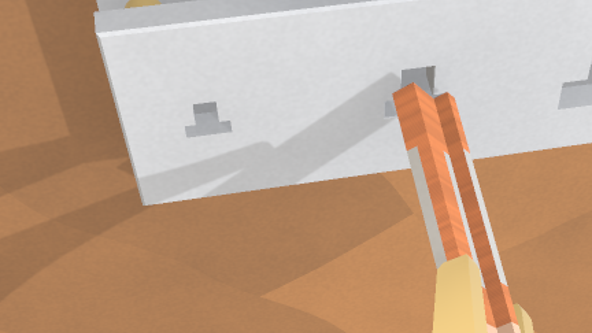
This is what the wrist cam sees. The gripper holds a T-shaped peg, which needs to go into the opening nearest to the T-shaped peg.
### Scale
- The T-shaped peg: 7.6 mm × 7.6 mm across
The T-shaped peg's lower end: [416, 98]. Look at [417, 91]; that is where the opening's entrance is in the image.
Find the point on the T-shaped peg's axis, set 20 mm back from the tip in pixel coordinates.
[451, 227]
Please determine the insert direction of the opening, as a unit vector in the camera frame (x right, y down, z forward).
[-0.21, -0.82, 0.53]
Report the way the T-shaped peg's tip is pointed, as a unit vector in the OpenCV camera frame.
[-0.22, -0.90, 0.38]
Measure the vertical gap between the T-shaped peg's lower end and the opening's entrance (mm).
2.5 mm
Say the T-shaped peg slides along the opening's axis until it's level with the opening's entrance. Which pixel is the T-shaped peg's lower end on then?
[412, 84]
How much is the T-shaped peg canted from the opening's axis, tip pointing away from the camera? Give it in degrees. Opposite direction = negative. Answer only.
-10
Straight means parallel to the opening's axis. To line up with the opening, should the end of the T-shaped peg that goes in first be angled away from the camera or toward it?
away
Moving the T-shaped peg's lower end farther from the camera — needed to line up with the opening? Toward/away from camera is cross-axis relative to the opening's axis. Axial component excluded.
Yes
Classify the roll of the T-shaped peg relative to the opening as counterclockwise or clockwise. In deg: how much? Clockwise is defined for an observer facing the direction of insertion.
Counterclockwise, 35 degrees
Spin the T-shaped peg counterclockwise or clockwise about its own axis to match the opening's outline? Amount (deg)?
Clockwise, 35 degrees
